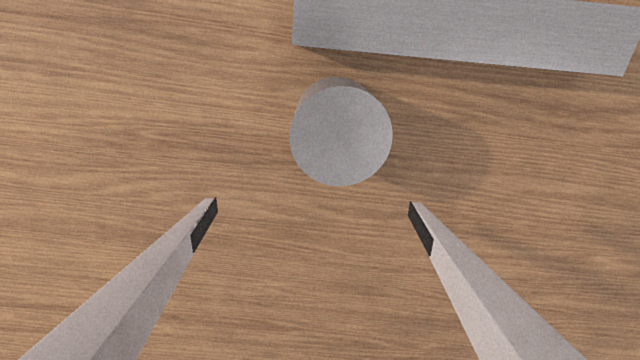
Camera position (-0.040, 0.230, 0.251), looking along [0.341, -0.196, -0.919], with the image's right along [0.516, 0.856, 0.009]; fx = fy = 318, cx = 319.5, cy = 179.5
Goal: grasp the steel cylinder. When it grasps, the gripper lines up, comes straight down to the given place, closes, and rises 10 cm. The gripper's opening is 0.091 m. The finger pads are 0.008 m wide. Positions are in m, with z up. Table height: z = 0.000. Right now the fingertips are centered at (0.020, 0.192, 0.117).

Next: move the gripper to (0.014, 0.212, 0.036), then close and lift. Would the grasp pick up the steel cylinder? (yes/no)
yes

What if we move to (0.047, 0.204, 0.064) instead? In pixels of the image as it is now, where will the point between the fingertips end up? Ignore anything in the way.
(352, 191)

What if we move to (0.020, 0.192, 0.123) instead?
(313, 212)
